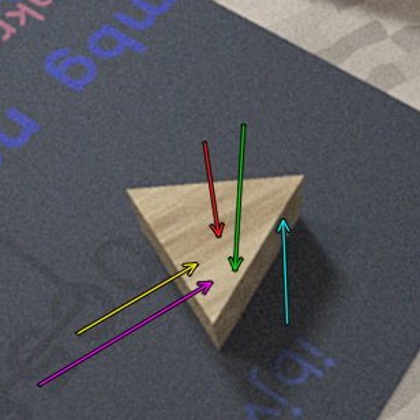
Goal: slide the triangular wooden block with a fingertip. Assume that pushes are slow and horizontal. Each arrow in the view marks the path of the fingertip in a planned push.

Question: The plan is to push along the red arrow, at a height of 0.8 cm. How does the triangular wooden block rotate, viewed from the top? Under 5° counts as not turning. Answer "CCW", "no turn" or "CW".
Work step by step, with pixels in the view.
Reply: The push goes from [204, 142] to [218, 235].
In the view, it goes mostly down.
The center of mass is at [217, 245]. Projected to the push's height, it's at [218, 251].
The push's line passes through the center of mass.
Pushing down, through the center of mass, slides it with almost no turn.
Answer: no turn
